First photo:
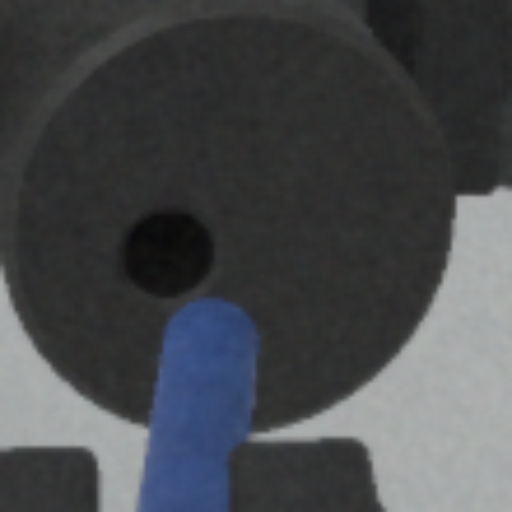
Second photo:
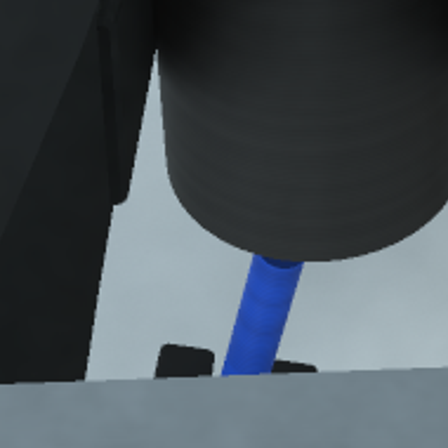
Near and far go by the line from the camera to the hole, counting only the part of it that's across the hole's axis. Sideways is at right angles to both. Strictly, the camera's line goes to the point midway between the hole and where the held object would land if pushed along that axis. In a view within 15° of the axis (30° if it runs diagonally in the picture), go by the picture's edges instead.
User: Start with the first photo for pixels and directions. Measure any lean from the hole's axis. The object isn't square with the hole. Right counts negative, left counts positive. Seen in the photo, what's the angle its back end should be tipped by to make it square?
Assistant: -13°
